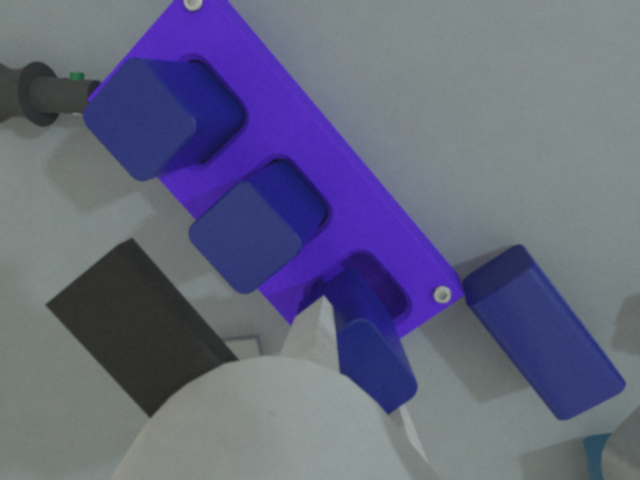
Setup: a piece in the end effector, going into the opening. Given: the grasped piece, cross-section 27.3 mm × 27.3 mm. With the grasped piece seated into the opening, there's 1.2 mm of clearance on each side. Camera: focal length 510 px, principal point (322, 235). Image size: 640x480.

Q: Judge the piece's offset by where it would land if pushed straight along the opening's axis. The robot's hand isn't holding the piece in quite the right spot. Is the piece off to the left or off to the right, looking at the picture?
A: It's off to the left.
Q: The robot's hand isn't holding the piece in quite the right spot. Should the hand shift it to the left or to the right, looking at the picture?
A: It should shift it to the right.
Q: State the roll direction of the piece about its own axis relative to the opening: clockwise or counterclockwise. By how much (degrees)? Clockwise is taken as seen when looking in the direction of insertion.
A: clockwise, 4°
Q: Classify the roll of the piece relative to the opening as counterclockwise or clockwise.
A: clockwise
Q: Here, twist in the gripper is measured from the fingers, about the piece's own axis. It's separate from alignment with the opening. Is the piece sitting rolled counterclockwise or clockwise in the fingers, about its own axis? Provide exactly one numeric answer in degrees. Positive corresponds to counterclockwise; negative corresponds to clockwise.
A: -2
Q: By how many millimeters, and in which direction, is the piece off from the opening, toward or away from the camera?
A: 5 mm away from the camera
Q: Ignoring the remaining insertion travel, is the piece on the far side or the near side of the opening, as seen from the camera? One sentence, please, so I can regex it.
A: It is on the far side.
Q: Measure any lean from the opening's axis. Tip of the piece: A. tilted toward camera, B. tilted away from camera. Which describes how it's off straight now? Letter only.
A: B
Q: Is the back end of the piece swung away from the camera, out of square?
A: No
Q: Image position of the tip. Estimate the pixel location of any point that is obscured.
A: (344, 313)
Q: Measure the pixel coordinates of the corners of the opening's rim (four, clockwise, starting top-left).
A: (302, 293), (361, 247), (413, 308), (352, 350)
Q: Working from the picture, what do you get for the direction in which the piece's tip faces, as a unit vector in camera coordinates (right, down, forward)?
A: [0.00, -0.17, 0.98]
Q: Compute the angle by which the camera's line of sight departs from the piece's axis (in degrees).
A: 19°
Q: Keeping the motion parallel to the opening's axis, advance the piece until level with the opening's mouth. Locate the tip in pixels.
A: (345, 309)
